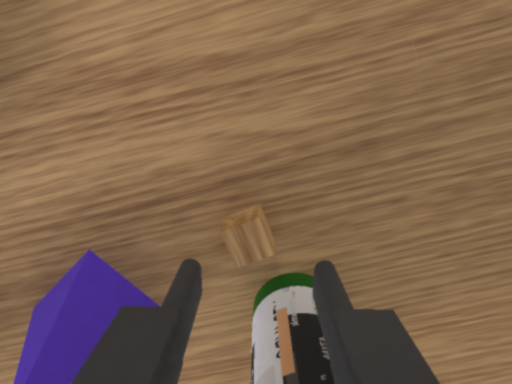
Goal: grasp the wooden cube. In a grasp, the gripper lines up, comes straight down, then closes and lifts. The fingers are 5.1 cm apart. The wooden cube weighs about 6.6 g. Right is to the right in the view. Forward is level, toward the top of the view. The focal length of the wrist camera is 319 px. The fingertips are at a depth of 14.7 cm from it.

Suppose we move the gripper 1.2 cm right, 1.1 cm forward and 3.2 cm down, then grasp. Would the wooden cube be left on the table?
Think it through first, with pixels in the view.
Open fingertips: (232, 229) and (326, 230)
Their height above the table: 1.3 cm
Way in: a finger hits the wooden cube at (229, 251).
Answer: Yes

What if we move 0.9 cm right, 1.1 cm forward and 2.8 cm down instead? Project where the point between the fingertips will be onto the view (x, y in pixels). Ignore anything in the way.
(273, 233)

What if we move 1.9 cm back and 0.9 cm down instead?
(257, 303)

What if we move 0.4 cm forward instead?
(257, 272)
